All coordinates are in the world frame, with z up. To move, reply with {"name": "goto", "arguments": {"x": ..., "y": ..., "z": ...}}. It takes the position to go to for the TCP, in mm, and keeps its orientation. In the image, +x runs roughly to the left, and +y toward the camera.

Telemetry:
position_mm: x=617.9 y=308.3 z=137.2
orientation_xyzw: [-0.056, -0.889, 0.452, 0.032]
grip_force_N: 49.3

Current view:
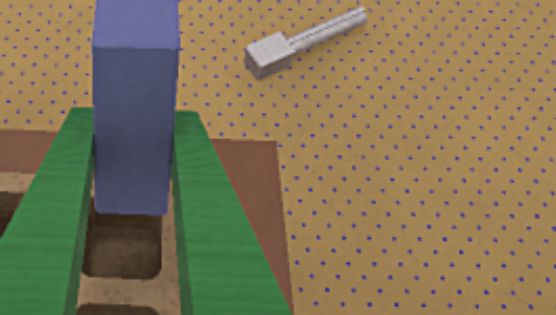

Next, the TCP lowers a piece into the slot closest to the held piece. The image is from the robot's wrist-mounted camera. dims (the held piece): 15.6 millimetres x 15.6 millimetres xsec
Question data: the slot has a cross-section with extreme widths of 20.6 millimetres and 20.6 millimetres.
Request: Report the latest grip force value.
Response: 49.3 N
